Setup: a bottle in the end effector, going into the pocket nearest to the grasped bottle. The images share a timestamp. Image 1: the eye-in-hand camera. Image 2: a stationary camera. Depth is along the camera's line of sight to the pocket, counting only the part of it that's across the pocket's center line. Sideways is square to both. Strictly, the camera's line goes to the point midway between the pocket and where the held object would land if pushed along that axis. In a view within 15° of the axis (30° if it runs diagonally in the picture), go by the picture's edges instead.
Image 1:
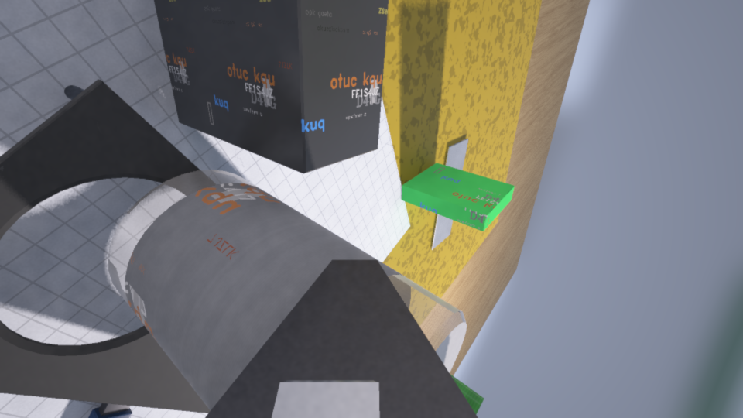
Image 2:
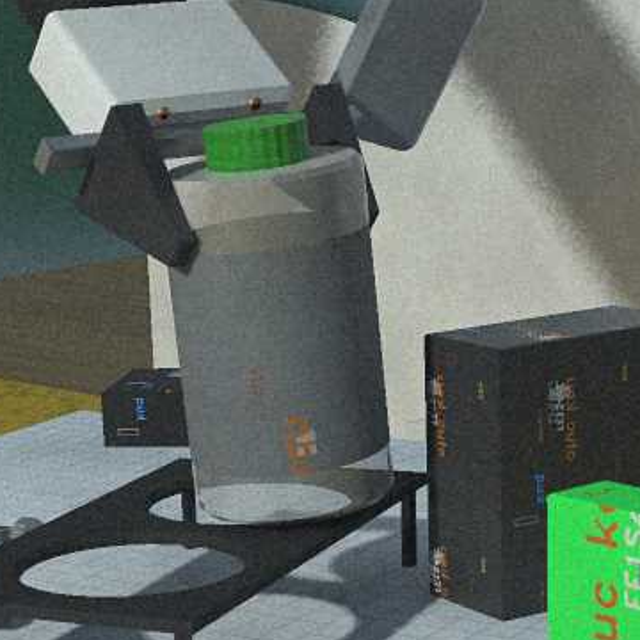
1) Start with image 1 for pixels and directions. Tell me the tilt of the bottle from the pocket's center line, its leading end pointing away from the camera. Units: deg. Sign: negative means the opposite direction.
-5

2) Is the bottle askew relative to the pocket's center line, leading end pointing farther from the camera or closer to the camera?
closer

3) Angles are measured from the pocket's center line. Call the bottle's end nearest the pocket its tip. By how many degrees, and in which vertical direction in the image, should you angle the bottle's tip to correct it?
2° down

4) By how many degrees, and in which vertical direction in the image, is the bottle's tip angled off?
2° up

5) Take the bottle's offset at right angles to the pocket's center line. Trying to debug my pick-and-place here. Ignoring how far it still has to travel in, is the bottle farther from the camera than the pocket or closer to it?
Farther

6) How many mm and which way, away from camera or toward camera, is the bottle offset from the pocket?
8.5 mm away from the camera.

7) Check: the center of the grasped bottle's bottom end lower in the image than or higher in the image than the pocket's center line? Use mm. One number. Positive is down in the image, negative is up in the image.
-23.5
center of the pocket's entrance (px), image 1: (123, 266)
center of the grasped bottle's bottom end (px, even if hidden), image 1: (197, 239)
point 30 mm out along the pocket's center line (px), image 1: (160, 306)
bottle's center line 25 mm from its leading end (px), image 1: (233, 270)
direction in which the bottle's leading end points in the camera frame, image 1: [-0.78, -0.40, 0.49]
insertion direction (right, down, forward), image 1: [-0.78, -0.33, 0.53]
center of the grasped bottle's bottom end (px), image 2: (295, 496)
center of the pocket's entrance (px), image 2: (249, 496)
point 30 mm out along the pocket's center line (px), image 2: (245, 404)
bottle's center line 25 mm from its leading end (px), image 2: (286, 418)
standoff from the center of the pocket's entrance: 4.6 mm
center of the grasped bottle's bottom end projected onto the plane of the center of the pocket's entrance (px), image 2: (295, 510)
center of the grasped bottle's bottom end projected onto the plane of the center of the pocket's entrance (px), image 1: (191, 235)

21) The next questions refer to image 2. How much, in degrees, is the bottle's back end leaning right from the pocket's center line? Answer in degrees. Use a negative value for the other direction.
-4
